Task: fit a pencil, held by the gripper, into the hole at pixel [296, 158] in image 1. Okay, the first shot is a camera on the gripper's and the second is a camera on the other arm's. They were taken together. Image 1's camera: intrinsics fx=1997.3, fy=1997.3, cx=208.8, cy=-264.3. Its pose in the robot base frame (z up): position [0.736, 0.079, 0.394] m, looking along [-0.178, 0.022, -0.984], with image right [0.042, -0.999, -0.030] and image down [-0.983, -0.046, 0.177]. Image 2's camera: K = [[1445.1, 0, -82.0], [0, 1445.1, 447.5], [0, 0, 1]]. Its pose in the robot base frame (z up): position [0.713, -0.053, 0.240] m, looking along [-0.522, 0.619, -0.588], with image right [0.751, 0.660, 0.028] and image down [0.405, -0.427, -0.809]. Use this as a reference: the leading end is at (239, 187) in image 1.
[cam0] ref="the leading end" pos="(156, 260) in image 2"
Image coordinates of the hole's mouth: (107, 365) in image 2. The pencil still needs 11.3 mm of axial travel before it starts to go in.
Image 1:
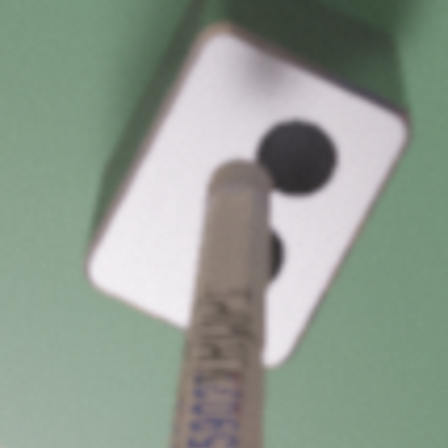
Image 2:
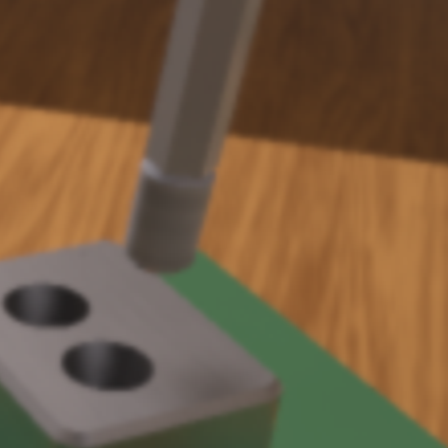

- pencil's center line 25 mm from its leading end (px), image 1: (233, 257)
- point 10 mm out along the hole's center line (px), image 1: (297, 189)
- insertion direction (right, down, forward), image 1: [0.03, -0.18, 0.98]
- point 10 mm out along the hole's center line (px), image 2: (116, 291)
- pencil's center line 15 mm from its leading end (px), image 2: (185, 143)
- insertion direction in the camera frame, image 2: [-0.03, 0.81, 0.59]
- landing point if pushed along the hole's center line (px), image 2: (145, 343)
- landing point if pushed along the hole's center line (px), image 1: (240, 152)
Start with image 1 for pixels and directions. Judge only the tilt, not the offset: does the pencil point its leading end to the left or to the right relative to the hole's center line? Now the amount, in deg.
1° right
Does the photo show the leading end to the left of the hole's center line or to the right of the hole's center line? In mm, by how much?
7.2 mm left
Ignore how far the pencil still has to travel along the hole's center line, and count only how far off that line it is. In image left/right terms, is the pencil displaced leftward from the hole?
Yes
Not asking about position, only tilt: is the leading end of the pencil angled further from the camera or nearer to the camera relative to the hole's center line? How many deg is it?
5° further
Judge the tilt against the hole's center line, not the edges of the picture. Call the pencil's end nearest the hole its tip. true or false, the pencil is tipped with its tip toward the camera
false
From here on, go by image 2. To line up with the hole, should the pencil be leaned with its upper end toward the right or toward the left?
Its upper end should be leaned toward the left.
